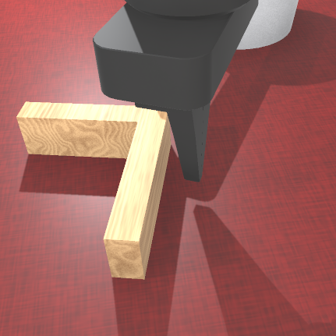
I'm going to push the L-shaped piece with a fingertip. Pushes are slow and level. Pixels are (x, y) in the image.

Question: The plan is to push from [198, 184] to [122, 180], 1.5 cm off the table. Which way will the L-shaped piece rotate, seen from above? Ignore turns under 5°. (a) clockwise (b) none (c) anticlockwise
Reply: a
